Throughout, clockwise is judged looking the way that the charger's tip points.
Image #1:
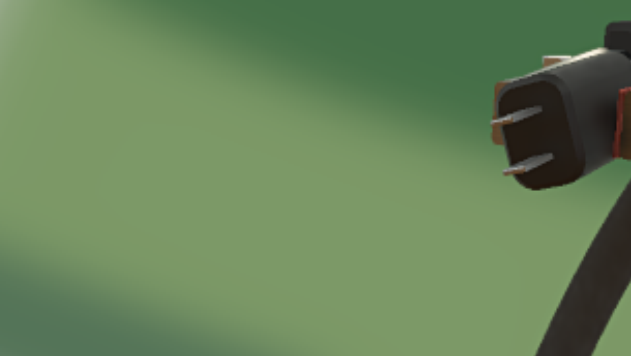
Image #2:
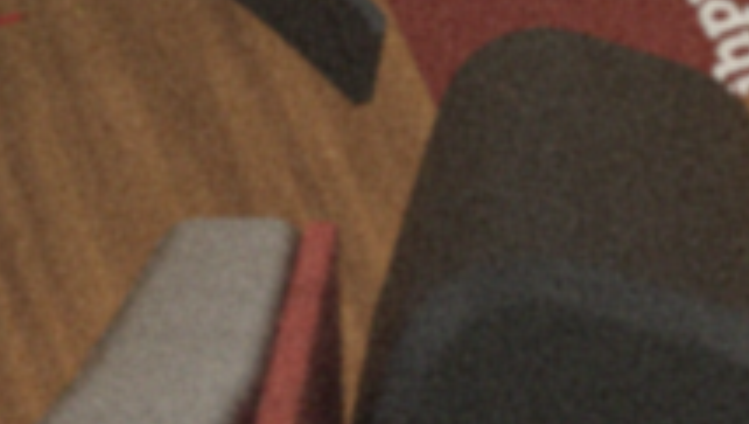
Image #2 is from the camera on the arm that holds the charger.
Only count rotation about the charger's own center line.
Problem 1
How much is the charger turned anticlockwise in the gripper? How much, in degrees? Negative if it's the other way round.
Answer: -18
